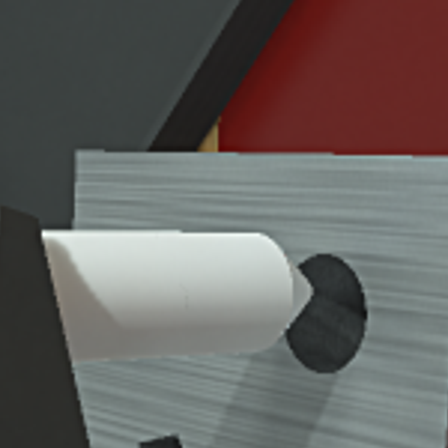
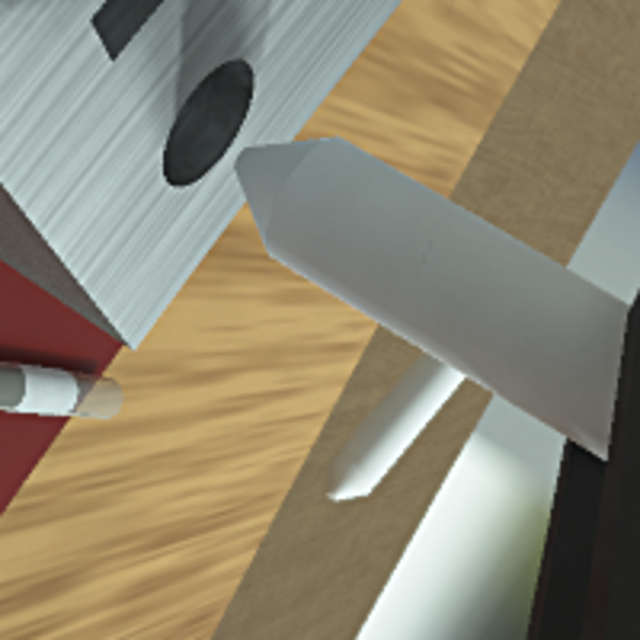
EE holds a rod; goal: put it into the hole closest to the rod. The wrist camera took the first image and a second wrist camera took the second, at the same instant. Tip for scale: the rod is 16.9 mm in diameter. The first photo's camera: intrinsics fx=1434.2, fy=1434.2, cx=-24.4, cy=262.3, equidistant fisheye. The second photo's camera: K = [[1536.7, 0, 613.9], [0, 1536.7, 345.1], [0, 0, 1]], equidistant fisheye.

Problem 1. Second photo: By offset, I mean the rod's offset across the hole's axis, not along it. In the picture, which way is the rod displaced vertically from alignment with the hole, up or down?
Down
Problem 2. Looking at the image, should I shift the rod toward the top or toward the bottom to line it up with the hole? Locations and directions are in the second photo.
Shift it toward the top of the image.
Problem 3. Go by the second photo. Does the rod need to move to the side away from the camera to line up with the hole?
No
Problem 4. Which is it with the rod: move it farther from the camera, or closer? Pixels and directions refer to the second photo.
Move it closer to the camera, 3 mm.
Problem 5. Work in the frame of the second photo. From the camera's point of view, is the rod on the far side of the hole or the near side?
The far side
